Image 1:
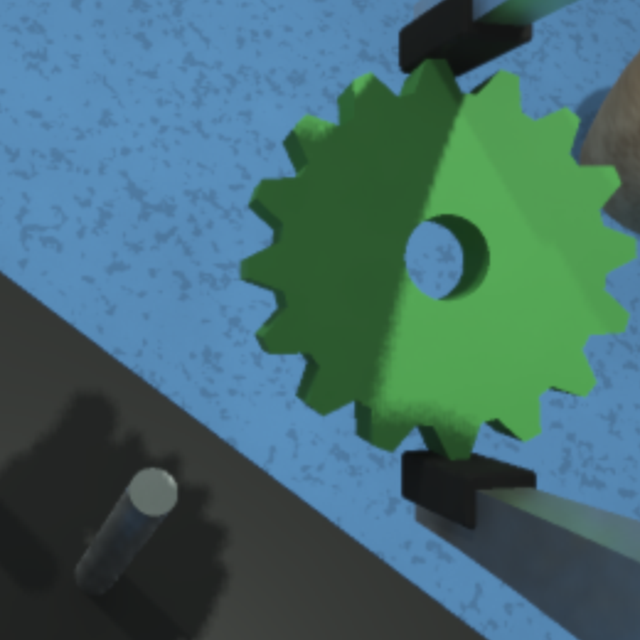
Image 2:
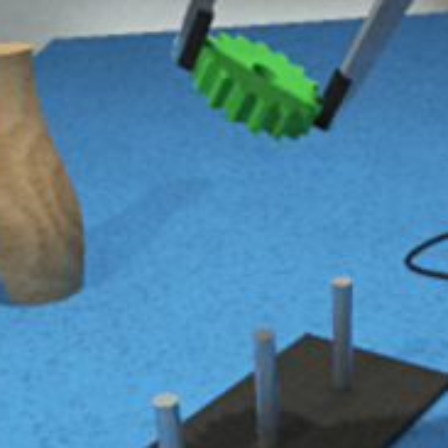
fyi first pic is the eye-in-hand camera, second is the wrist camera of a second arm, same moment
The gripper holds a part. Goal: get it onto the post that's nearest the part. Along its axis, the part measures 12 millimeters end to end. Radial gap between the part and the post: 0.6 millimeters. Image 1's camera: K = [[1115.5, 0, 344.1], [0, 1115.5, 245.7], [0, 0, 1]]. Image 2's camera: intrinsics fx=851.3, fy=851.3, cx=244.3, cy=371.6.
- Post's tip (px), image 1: (153, 491)
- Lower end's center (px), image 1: (424, 261)
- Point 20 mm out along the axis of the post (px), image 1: (181, 452)
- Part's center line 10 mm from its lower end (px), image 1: (444, 258)
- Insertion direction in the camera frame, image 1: [-0.37, 0.51, 0.78]
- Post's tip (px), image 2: (263, 333)
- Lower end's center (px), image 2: (251, 100)
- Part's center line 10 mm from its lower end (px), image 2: (262, 76)
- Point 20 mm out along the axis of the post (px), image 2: (261, 288)
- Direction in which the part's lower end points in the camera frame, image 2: [-0.42, 0.65, 0.63]
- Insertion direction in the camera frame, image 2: [0.06, 0.86, 0.50]
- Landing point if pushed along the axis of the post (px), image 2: (263, 318)
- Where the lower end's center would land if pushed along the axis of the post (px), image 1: (226, 493)

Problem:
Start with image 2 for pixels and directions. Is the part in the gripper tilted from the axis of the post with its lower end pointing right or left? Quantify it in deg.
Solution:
Left, 28°

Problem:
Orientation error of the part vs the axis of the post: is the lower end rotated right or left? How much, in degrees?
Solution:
Left, 28°

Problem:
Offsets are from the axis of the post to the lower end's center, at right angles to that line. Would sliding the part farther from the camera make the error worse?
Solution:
Yes

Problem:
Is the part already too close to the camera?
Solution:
No

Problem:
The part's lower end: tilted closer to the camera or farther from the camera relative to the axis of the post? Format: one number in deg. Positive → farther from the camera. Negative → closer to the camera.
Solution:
15

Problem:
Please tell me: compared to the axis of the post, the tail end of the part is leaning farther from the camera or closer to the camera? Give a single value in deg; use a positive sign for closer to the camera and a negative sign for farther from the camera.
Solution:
15

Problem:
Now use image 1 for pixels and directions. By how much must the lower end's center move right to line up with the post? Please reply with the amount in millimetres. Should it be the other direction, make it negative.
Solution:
-14.1

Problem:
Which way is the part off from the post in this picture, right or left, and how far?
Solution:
Right, 14.1 mm
